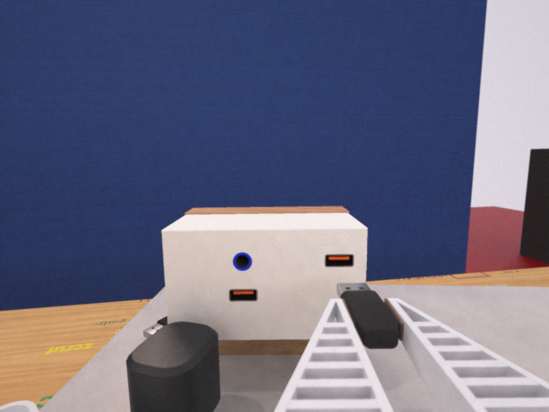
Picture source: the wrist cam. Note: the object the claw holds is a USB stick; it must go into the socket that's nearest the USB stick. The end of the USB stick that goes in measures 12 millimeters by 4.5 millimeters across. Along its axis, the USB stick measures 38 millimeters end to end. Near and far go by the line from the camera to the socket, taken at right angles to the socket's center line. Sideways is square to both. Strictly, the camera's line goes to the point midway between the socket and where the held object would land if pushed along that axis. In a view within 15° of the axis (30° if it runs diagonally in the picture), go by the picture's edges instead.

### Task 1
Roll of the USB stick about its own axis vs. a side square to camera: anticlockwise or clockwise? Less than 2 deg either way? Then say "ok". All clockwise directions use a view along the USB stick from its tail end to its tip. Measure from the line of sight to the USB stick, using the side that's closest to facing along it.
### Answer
Clockwise
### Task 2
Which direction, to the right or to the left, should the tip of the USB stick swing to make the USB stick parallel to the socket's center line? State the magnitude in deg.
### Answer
0 deg
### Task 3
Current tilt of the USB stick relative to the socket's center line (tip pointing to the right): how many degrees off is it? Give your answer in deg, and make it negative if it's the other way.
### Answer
0
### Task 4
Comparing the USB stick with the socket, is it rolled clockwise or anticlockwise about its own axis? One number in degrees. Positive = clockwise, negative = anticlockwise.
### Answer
0
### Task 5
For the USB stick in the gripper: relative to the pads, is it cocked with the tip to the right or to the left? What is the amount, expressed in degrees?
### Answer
0 deg
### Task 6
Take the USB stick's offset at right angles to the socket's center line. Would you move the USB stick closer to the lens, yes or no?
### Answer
Yes
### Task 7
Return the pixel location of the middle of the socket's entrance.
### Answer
(339, 260)
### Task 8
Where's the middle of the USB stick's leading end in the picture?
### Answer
(351, 287)
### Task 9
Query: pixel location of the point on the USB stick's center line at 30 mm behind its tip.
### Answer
(373, 325)
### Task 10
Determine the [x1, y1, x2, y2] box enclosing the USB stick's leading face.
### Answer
[336, 282, 365, 293]
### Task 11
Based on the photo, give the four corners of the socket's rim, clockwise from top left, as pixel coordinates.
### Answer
(326, 255), (353, 255), (352, 265), (325, 266)
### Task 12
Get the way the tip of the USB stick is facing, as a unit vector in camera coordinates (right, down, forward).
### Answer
[0.00, -0.15, 0.99]
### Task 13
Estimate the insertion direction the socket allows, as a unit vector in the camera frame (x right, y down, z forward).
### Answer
[0.00, -0.15, 0.99]
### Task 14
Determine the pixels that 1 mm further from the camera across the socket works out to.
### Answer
2.0
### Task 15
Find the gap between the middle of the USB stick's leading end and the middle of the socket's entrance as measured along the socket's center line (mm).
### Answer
21 mm
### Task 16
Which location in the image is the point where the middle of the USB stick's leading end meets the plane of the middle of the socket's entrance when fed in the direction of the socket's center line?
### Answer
(340, 270)
